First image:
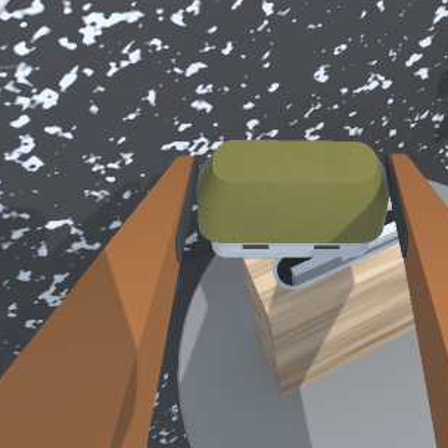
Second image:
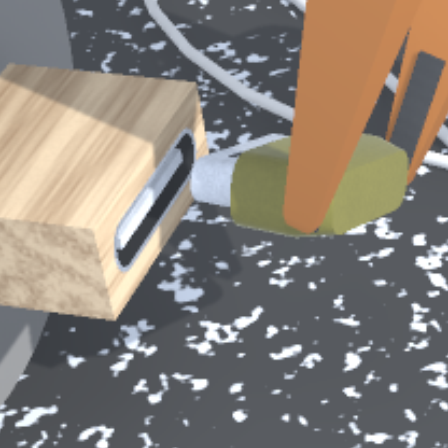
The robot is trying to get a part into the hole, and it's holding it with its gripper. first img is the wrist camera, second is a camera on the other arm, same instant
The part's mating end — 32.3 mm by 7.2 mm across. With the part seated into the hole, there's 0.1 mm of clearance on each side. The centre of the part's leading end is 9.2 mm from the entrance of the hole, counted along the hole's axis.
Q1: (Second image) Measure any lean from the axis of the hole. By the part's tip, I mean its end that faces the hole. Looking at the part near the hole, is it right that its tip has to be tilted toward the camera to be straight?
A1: Yes
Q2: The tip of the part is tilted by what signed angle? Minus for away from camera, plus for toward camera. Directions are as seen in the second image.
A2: -4.1°
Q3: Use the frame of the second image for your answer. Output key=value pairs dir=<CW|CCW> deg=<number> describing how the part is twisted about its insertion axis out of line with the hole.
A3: dir=CW deg=23.5
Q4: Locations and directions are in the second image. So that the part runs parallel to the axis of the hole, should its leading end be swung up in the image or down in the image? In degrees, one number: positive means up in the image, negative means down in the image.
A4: -3.9
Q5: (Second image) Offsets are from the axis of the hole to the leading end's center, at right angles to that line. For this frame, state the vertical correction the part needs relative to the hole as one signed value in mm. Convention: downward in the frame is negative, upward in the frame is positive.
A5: -7 mm
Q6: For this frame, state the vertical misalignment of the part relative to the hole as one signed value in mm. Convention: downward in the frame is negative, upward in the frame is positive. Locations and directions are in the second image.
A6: +7 mm
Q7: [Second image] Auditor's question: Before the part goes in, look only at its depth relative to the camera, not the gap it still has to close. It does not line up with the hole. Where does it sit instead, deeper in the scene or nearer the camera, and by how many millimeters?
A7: Deeper in the scene, 11 mm
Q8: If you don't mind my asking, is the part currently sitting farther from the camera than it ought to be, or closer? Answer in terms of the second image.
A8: farther
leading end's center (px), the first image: [290, 242]
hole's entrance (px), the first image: [346, 245]
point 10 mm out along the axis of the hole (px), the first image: [346, 219]
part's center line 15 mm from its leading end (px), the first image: [293, 195]
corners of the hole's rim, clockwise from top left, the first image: [272, 262], [401, 205], [417, 230], [285, 291]
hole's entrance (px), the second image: [156, 198]
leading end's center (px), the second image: [235, 165]
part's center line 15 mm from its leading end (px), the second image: [316, 181]
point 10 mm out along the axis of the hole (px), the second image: [212, 205]
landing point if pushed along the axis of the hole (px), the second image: [185, 160]
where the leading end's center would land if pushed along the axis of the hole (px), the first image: [293, 266]
